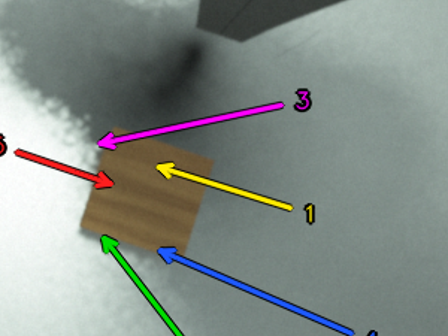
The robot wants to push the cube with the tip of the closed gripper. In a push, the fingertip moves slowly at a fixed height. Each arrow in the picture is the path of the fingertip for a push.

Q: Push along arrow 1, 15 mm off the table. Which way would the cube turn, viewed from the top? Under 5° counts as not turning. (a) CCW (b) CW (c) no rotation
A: a

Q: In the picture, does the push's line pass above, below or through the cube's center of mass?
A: Above it
